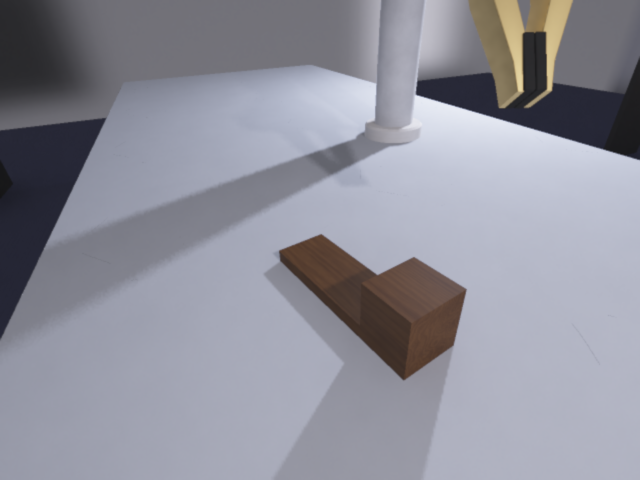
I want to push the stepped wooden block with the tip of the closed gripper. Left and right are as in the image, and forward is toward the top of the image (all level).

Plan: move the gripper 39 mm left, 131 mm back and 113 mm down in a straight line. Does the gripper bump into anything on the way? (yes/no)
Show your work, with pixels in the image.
Path of the gripper's tip: (523, 99) to (507, 458)
Height above the table: 129 mm to 16 mm
Nothing is in the way.
Answer: no
